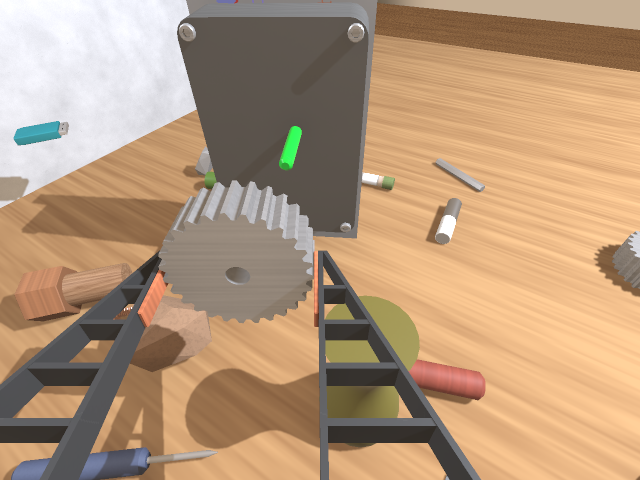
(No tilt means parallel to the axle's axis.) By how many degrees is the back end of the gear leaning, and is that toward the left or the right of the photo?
4°, toward the right.

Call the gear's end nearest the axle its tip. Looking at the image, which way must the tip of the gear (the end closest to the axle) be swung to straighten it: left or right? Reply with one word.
right

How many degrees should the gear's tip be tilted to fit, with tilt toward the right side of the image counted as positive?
4°

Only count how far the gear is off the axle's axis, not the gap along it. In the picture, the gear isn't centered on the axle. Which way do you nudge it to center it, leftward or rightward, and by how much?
Rightward, 5.4 mm

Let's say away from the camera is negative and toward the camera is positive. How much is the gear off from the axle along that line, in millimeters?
-5.5 mm

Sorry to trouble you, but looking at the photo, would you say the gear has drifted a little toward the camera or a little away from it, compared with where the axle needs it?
away

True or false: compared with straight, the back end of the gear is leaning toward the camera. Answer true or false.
true

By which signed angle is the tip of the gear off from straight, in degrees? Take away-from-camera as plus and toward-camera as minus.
+7°
